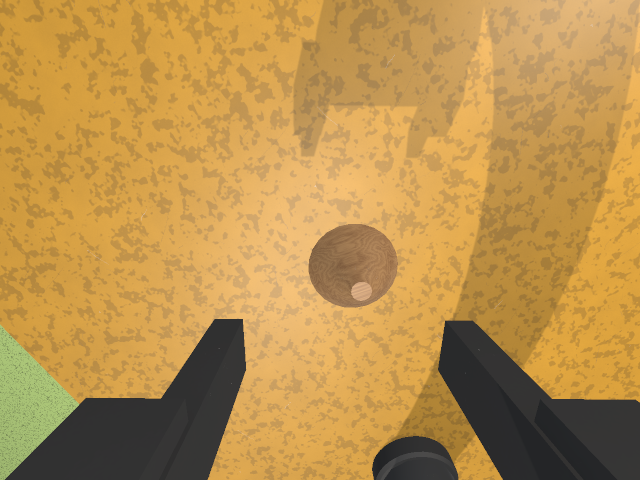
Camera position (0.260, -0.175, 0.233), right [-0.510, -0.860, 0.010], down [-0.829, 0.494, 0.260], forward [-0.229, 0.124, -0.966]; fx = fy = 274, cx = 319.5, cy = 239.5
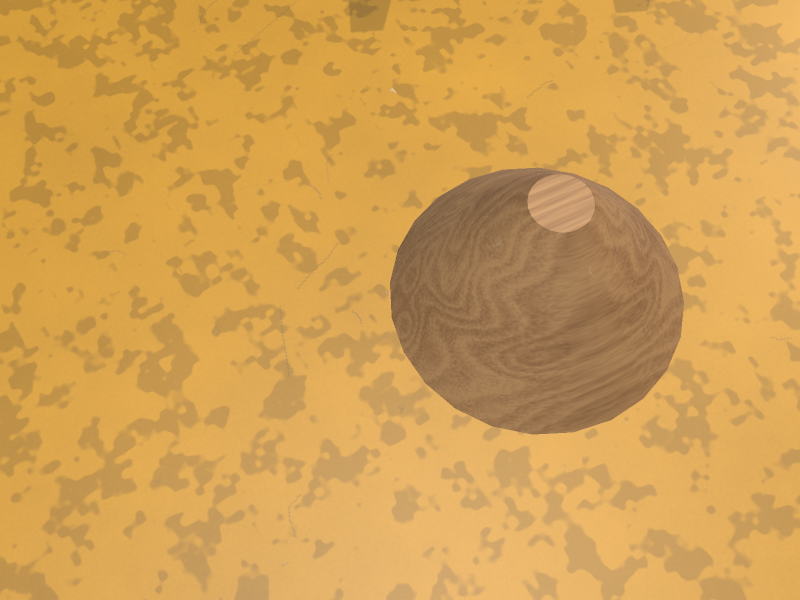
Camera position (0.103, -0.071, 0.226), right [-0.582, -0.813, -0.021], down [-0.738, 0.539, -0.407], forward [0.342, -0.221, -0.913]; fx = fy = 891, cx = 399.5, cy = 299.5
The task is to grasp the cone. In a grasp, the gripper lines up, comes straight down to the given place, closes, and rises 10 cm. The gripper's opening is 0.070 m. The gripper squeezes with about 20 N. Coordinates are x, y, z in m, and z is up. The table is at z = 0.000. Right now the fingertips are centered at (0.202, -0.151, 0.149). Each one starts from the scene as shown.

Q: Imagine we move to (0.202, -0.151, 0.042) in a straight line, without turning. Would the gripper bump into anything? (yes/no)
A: no

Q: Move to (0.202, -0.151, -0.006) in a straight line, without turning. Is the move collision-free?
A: No
